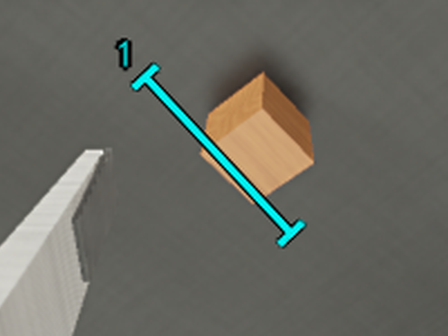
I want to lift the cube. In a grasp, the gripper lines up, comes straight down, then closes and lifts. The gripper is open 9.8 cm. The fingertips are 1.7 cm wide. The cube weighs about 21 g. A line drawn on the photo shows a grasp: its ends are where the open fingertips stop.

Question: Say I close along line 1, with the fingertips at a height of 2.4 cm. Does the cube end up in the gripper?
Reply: Yes
